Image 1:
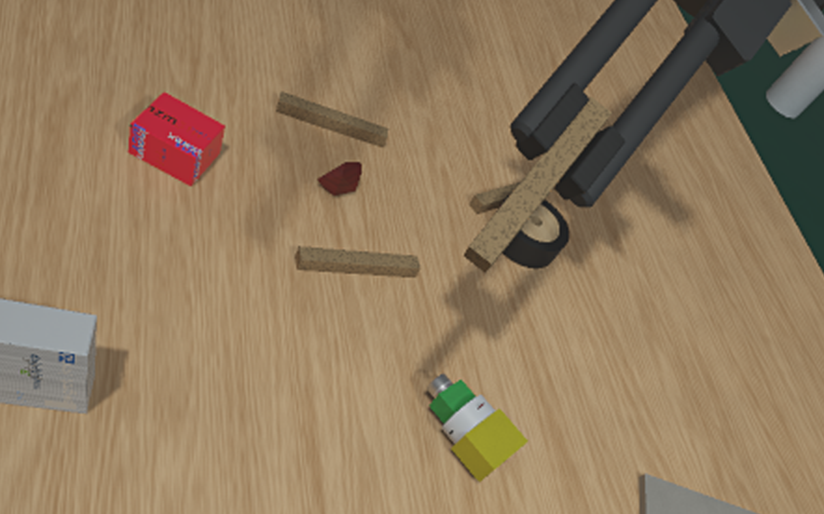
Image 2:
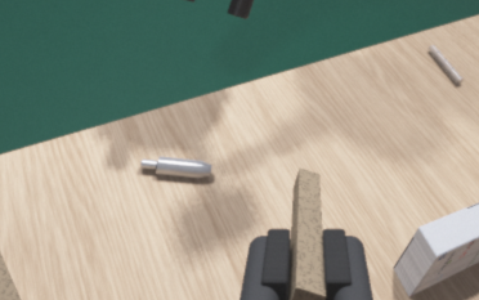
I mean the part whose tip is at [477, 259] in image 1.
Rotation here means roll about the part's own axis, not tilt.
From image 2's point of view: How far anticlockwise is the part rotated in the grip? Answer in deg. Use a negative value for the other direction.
-18
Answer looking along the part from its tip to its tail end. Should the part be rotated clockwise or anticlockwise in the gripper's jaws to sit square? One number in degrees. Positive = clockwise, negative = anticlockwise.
18
